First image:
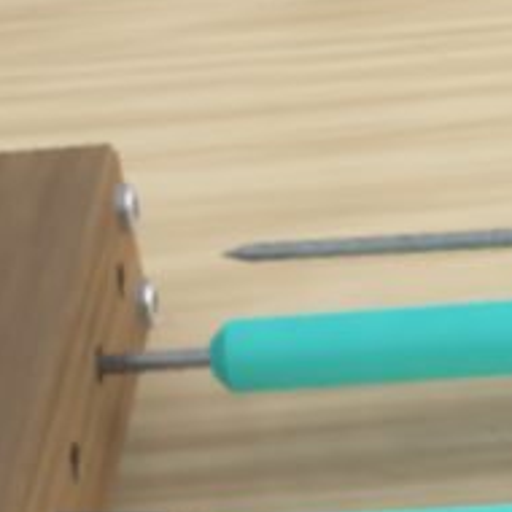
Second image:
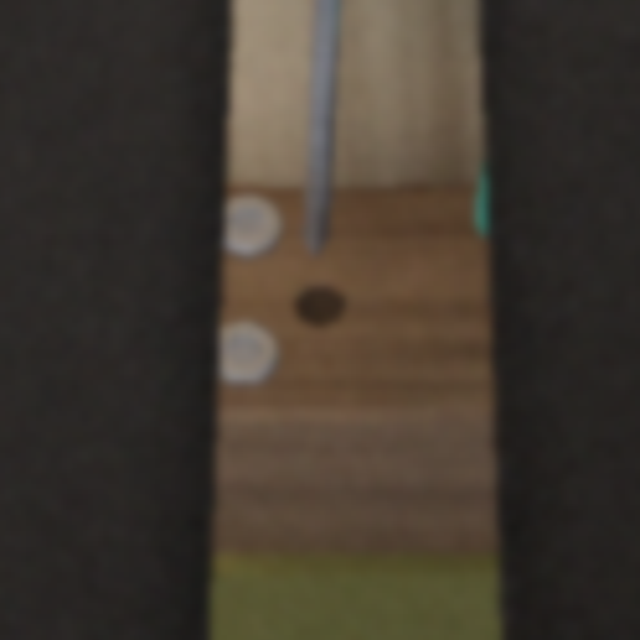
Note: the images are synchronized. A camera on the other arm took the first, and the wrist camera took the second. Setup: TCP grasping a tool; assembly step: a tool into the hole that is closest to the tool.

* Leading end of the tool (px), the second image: [315, 256]
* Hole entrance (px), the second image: [319, 304]
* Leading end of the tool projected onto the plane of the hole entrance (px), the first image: [118, 262]

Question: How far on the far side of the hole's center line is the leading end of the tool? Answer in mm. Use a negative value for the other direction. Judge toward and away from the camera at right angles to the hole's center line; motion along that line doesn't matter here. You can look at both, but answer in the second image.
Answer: -2
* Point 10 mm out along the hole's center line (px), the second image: [318, 243]

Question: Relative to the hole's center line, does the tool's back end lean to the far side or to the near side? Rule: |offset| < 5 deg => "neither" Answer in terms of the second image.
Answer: neither
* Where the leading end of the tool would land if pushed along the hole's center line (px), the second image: [317, 326]
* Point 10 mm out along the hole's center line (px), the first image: [209, 273]
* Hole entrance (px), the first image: [121, 279]
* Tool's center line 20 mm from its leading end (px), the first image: [400, 244]
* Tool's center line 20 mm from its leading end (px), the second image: [321, 116]
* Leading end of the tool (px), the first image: [220, 254]

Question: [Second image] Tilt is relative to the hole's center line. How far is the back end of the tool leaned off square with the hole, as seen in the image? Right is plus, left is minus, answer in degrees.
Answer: 2°

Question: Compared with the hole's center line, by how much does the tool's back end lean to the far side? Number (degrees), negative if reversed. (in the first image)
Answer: -2

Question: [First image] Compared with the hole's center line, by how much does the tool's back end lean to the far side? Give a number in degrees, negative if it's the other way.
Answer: -2
